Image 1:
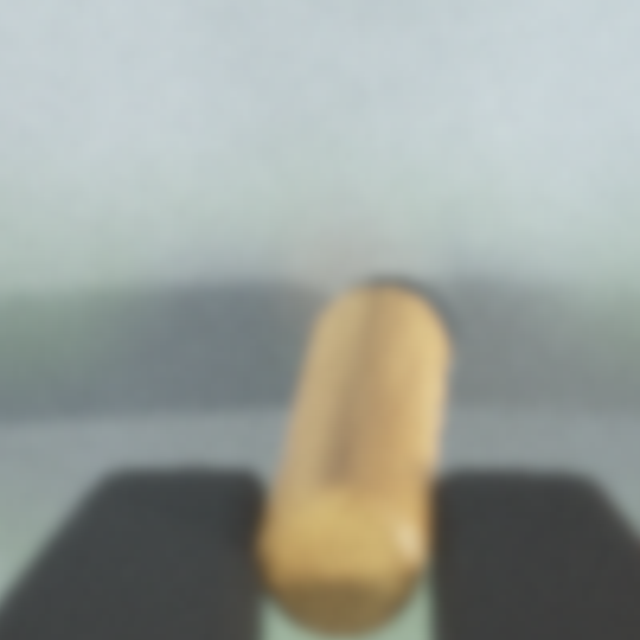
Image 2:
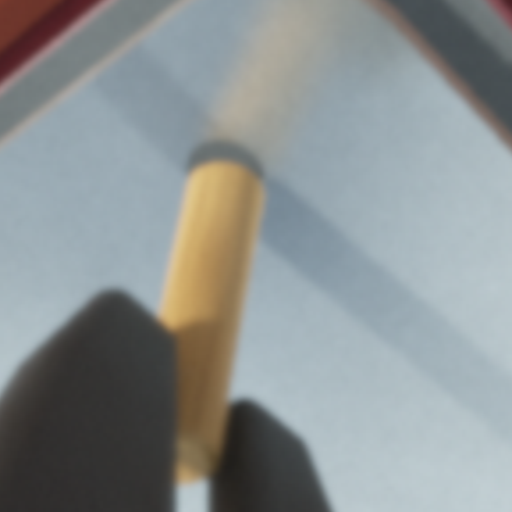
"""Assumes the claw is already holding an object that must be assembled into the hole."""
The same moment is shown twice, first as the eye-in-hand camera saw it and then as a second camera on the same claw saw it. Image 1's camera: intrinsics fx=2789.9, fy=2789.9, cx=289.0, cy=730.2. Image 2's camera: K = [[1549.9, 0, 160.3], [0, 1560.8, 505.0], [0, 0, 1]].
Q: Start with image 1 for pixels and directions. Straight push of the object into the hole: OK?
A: Not yet. Swing the object's tail end 3.4 deg right and 4.9 deg toward the top of the picture, pivoting on its tip. Shift the object 1 mm right. Then guide it straight in.
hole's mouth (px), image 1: (390, 341)
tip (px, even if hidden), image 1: (378, 348)
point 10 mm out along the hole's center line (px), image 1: (393, 388)
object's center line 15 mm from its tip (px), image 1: (360, 451)
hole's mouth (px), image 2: (225, 172)
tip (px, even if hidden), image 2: (226, 188)
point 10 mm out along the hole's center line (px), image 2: (195, 257)
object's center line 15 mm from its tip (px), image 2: (200, 320)
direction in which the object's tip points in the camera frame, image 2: [0.16, -0.78, 0.60]
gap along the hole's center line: 1 mm
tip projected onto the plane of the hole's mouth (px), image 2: (230, 176)
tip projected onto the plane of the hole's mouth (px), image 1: (378, 341)
